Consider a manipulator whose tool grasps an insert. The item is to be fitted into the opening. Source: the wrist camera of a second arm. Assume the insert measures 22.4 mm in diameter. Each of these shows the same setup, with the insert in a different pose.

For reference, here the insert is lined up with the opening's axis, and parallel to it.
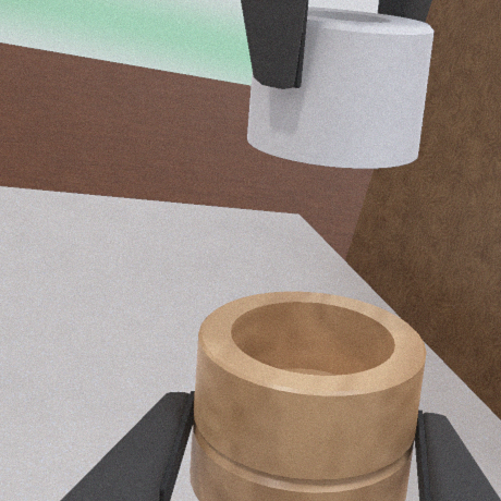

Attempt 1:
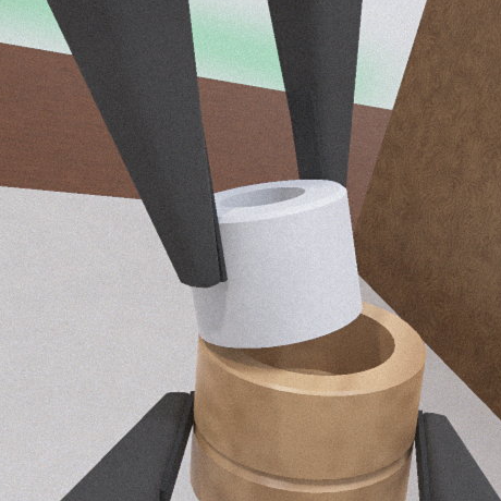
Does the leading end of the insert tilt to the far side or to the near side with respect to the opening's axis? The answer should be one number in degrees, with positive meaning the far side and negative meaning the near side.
-5
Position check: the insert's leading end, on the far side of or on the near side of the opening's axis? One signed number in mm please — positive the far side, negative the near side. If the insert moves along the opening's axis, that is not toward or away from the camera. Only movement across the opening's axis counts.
-1.9
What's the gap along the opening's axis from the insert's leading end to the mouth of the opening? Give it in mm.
3.3 mm

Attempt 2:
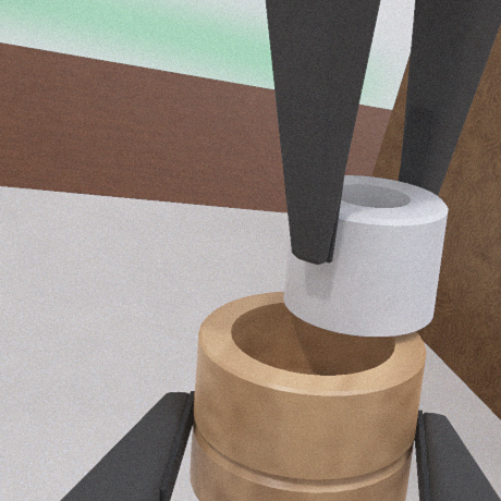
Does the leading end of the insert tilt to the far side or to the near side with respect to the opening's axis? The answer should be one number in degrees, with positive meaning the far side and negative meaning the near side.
0
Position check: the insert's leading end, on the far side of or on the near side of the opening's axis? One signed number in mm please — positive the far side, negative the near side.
9.3
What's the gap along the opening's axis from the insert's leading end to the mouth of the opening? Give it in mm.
1.6 mm

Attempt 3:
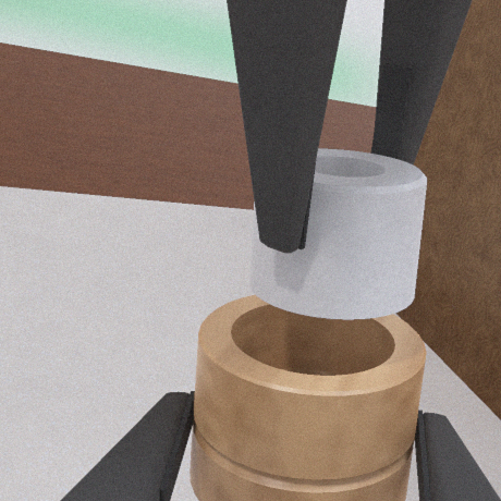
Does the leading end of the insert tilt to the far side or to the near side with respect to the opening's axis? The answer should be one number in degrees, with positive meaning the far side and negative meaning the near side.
-2
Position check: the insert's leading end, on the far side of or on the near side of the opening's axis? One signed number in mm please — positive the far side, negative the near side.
-1.4
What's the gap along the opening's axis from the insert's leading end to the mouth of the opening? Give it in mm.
8.1 mm
